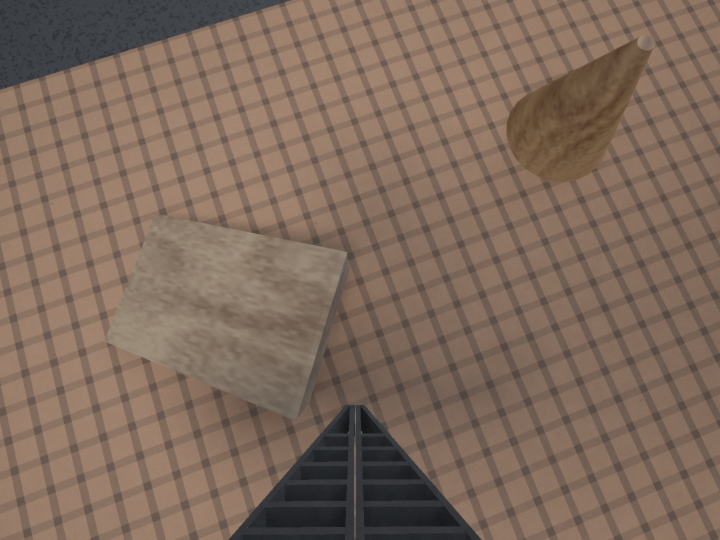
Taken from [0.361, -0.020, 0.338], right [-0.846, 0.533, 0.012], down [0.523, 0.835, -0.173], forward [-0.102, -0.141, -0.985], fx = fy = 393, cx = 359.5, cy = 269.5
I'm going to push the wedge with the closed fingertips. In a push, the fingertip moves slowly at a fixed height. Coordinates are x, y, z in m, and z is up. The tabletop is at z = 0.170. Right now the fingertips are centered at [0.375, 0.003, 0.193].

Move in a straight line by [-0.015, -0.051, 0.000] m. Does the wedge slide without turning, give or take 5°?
No.

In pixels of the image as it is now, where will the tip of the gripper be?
[317, 273]

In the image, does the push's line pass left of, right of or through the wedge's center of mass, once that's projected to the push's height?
Right of it

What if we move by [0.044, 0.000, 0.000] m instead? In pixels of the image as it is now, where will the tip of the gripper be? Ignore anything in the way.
[246, 488]
